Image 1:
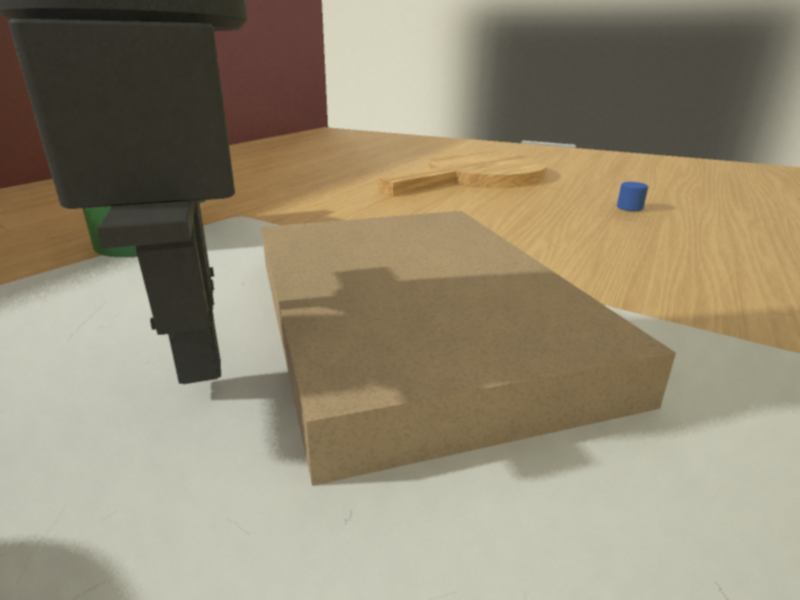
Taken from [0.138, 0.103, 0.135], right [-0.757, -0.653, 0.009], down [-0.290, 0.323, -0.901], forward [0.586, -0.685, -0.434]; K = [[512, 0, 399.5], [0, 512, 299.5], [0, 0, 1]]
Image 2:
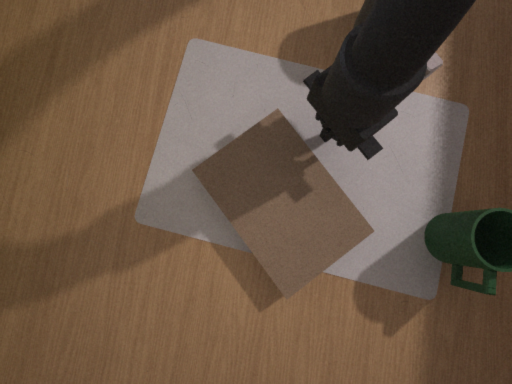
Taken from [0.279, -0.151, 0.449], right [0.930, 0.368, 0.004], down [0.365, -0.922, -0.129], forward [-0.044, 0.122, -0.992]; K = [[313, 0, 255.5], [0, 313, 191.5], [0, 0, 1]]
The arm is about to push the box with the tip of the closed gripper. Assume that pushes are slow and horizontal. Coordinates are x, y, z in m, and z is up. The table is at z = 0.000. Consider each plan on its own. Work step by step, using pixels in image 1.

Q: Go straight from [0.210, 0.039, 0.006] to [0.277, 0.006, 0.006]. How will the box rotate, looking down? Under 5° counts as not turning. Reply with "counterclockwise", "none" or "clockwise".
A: Center of mass: [414, 296]
Path: [349, 568] to [290, 410]
Looking along the push, its line passes 0.084 m left of the center of mass.
Pushing on the left turns it clockwise.
Answer: clockwise

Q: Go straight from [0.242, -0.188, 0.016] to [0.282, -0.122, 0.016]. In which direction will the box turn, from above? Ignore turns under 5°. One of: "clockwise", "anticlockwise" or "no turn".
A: Center of mass: [414, 296]
Path: [580, 272] to [463, 287]
The line of the push goes through the center of mass.
That leaves almost no lever to turn it.
Answer: no turn

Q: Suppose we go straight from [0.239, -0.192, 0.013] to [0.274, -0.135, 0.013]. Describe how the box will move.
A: Center of mass: [414, 296]
Path: [586, 276] to [488, 288]
The line of the push goes through the center of mass.
That leaves almost no lever to turn it.
Answer: It slides along with almost no turn.

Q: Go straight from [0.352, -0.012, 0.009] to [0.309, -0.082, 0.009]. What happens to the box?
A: Center of mass: [414, 296]
Path: [223, 327] to [382, 307]
Looking along the push, its line passes 0.001 m left of the center of mass.
That leaves almost no lever to turn it.
Answer: It slides along with almost no turn.

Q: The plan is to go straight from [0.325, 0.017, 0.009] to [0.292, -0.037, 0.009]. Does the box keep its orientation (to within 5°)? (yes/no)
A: Center of mass: [414, 296]
Path: [200, 372] to [343, 350]
Looking along the push, its line passes 0.036 m right of the center of mass.
Pushing on the right turns it counterclockwise.
Answer: no

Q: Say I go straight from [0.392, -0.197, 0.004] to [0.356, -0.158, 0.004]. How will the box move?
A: Center of mass: [414, 296]
Path: [402, 234] to [405, 258]
Looking along the push, its line passes 0.001 m right of the center of mass.
That leaves almost no lever to turn it.
Answer: It slides along with almost no turn.
